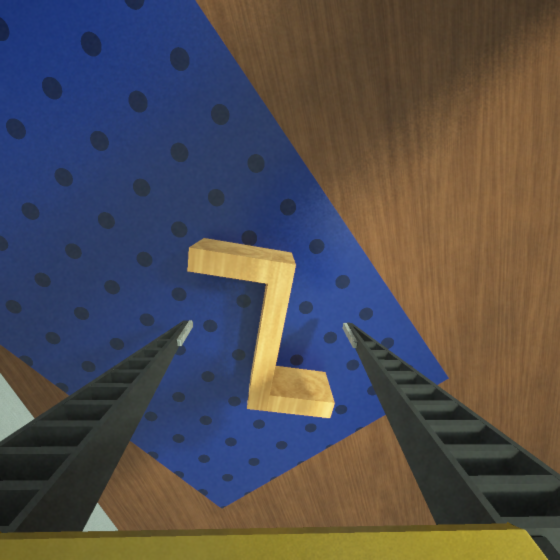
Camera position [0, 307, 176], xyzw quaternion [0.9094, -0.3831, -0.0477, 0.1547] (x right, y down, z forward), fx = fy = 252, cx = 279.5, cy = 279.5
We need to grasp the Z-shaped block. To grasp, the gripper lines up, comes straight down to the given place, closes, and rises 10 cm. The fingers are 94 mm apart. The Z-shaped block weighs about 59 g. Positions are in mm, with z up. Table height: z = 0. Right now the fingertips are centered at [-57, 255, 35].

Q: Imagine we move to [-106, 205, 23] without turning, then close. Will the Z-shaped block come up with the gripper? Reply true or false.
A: false

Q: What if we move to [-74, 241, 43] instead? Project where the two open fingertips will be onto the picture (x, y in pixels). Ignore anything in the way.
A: [189, 361] and [339, 362]

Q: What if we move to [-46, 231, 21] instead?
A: [236, 324] and [370, 326]

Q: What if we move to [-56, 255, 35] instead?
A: [194, 322] and [344, 324]
